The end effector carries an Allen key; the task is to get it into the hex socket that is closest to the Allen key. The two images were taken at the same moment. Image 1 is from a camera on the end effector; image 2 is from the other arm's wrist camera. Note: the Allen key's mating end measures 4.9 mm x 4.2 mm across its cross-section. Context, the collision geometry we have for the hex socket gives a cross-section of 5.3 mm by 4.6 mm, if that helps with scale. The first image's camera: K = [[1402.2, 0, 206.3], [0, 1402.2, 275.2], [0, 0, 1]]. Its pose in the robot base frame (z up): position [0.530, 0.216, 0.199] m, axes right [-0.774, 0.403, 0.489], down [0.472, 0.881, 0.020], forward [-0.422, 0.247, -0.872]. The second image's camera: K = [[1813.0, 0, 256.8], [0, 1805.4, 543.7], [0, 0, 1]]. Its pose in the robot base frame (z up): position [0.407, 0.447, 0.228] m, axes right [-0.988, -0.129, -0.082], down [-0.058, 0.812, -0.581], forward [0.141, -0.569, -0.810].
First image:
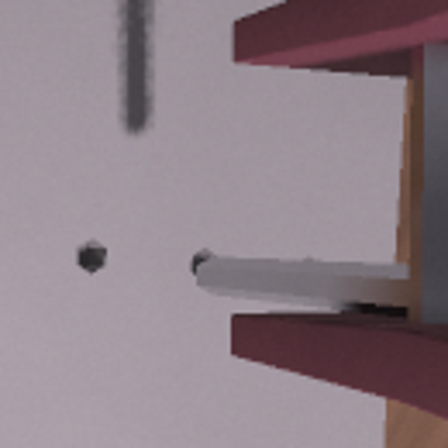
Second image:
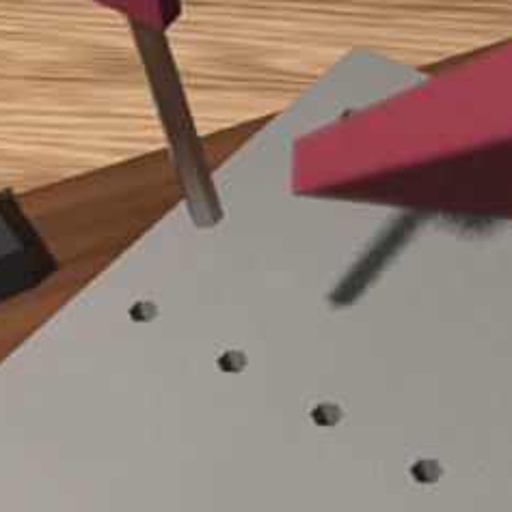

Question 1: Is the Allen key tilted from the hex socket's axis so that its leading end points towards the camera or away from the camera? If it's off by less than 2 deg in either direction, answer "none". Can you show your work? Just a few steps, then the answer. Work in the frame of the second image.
Leading end at [208, 219]
30 mm back along its center line: [151, 44]
If it were straight, that would be at [185, 54]
The difference has a component of 17.8 px away from the camera
At about 4.87 px/mm, that's 17.8 / 4.87 = 3.7 mm
Its back end leans asin(3.7 / 30) = 7° that way, so its leading end points towards the camera
Final answer: towards
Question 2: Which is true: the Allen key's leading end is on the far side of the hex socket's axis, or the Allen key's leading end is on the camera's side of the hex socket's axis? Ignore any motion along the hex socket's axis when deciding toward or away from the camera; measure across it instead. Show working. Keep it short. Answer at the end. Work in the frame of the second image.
The second image: leading end at [208, 219], hex socket at [232, 361]
The first image: leading end at [211, 275], hex socket at [91, 256]
Let g be the gap along the axis, d the offset away from the second image's camera, and s the offset to the right in the second image
s ≈ -0.6 mm
In the second image it looks 20.9 mm out along the axis: 0.67 g + 0.75 d = 20.9
In the first image it looks 15.3 mm out along the axis: 0.42 g - 0.62 d + 0.67 s = 15.3
Solving: g = 33.9 mm, d = -2.4 mm
Final answer: camera's side
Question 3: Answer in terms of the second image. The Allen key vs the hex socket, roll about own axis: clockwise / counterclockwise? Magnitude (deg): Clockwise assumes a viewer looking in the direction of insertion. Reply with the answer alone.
counterclockwise, 4 deg
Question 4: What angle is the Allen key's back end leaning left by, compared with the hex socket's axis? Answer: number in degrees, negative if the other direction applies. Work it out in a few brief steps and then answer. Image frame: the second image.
Leading end at [208, 219]
30 mm back along its center line: [151, 44]
If it were straight, that would be at [185, 54]
The difference has a component of 32.4 px left
At about 7.55 px/mm, that's 32.4 / 7.55 = 4.3 mm
Its back end leans asin(4.3 / 30) = 8° that way, so its leading end points right
Final answer: 8
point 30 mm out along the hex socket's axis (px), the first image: [188, 258]
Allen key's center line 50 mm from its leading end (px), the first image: [381, 289]
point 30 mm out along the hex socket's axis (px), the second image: [213, 227]
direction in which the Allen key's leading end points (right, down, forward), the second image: [0.24, 0.65, 0.72]
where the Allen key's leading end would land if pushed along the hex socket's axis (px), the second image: [230, 373]
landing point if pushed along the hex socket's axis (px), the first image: [98, 271]
